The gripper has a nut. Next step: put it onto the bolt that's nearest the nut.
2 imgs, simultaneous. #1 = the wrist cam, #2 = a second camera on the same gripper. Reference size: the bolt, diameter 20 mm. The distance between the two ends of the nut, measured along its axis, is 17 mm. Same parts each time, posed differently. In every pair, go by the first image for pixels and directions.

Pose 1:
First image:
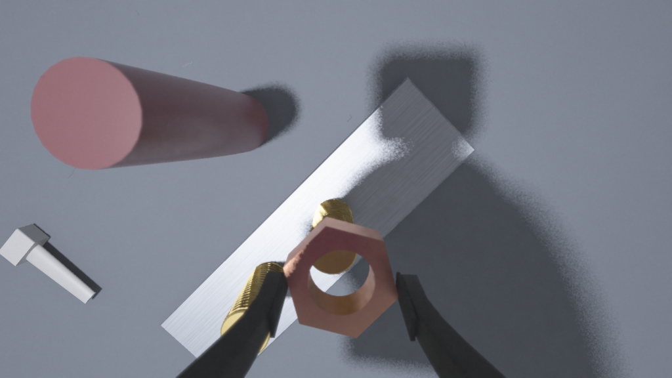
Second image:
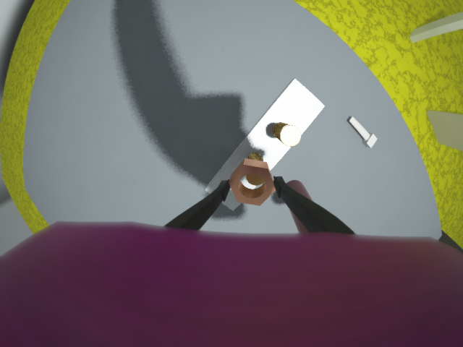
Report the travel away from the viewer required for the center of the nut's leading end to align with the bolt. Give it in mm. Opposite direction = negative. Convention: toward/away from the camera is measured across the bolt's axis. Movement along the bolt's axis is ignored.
-2.6
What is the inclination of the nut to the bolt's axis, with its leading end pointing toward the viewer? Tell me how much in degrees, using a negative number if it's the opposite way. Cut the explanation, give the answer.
-2
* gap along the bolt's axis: 11.4 mm

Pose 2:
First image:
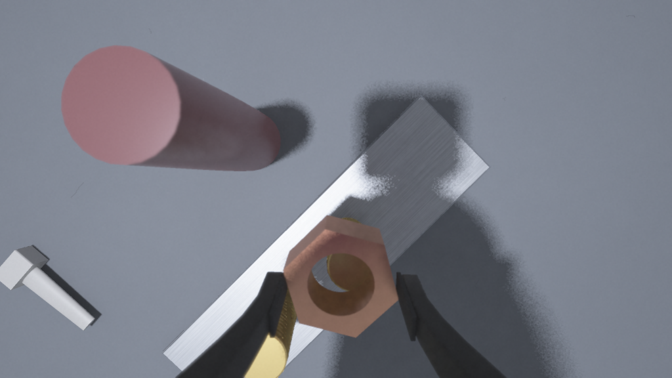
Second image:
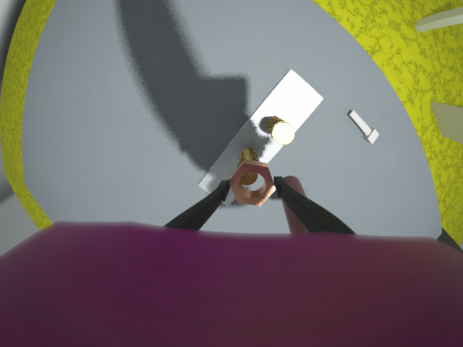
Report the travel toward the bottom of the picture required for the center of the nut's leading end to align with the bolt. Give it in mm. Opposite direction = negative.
1.8
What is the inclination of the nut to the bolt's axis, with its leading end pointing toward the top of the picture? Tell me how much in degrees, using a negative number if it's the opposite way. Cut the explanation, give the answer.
8
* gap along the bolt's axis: 4.1 mm
